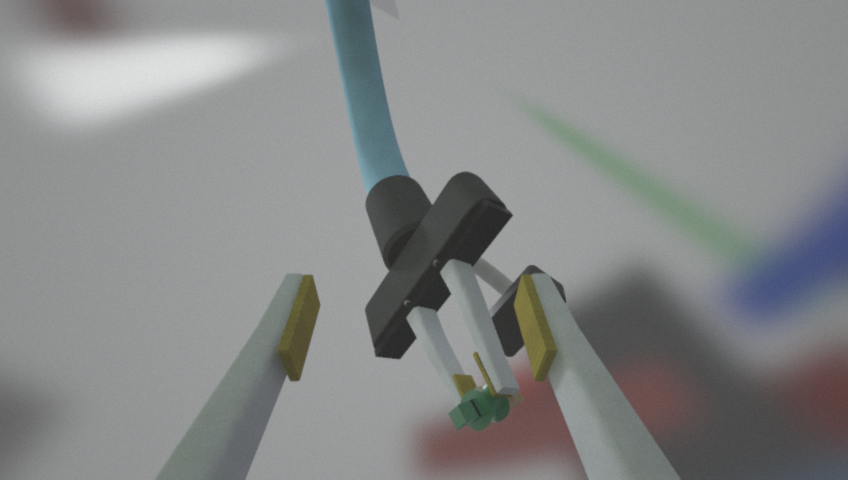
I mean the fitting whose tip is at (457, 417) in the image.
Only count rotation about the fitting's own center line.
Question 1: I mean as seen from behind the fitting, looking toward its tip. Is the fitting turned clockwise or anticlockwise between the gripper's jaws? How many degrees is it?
anticlockwise, 5 degrees
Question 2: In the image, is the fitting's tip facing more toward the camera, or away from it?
toward
